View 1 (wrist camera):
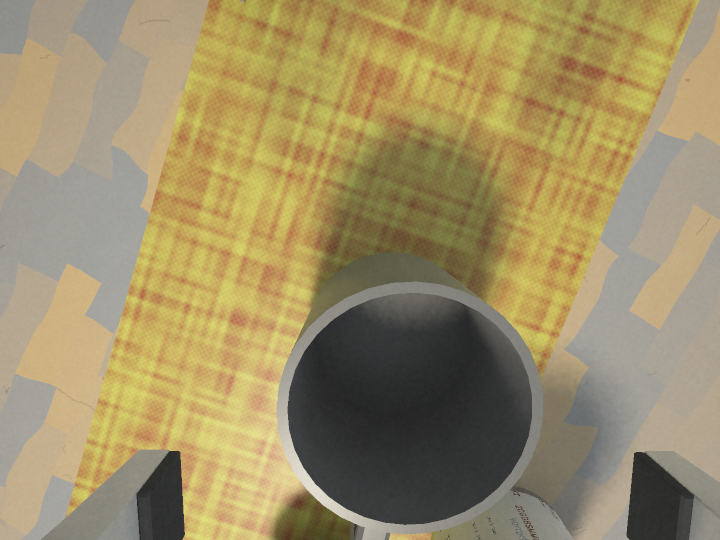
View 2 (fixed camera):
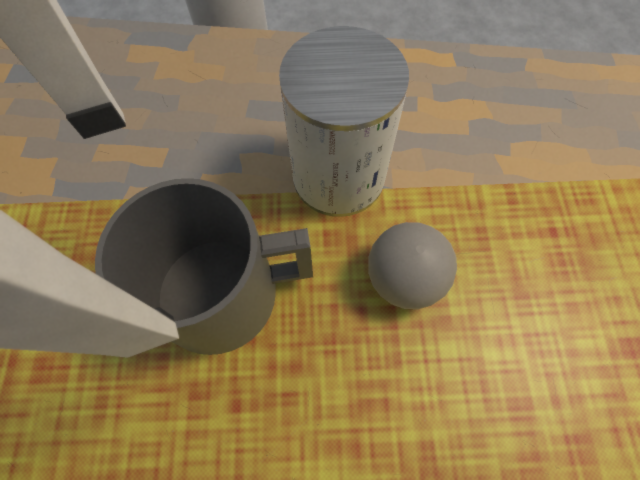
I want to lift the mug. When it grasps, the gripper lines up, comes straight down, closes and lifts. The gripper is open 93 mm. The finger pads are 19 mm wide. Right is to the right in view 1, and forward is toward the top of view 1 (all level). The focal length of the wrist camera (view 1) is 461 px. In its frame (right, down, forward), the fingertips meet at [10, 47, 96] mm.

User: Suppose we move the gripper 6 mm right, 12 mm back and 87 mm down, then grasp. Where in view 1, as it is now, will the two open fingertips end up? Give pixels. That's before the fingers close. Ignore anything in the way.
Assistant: [281, 385] and [514, 385]

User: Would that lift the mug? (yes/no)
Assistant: yes

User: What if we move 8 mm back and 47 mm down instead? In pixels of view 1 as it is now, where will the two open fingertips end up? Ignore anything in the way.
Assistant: [242, 423] and [539, 424]
